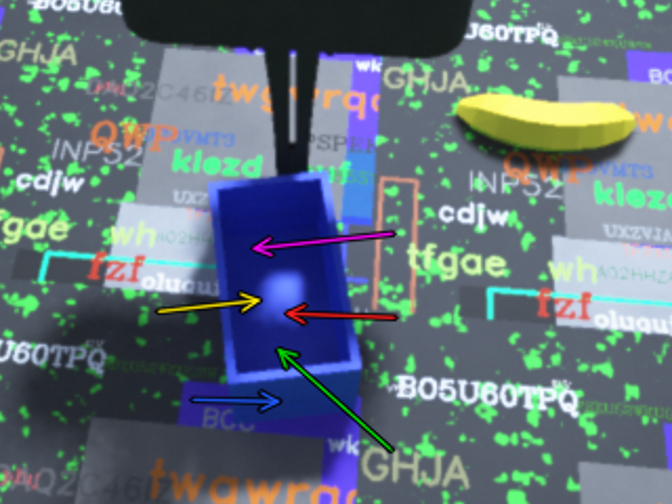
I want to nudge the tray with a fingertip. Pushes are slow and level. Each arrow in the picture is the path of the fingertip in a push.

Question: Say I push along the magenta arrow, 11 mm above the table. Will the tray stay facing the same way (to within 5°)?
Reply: No
